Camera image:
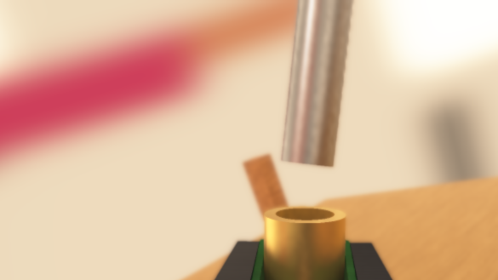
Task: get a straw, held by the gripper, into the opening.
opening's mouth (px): (305, 213)
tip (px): (307, 164)
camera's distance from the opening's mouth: 8.8 cm
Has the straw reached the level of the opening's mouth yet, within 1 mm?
no
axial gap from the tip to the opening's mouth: 0.008 m
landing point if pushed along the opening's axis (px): (306, 209)
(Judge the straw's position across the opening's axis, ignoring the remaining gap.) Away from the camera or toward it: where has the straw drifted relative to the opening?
Away from it
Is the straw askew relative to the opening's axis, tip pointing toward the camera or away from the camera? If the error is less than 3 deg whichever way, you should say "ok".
toward
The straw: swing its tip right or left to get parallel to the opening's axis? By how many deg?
right, 6 deg
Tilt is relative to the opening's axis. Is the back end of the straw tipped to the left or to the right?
right
